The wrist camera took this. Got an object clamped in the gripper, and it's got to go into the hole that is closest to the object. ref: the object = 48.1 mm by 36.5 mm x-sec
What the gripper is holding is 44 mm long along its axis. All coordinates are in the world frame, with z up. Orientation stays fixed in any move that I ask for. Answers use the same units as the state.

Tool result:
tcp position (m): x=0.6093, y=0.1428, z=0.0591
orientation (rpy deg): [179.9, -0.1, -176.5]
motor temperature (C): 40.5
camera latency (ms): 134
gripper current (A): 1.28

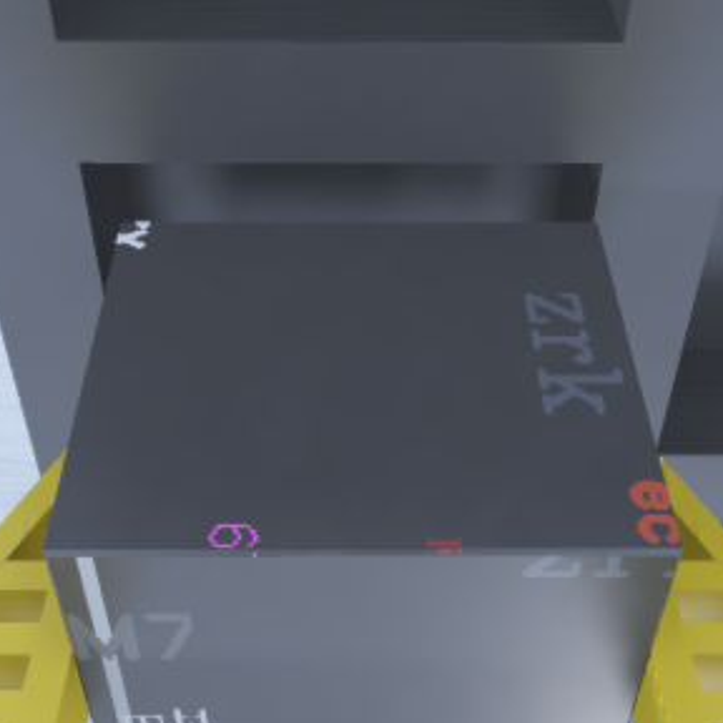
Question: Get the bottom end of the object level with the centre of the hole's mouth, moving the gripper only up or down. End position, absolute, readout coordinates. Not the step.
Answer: x=0.6093, y=0.1428, z=0.0525

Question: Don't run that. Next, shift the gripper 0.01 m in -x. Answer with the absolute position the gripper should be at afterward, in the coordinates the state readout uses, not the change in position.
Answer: x=0.5993, y=0.1428, z=0.0591
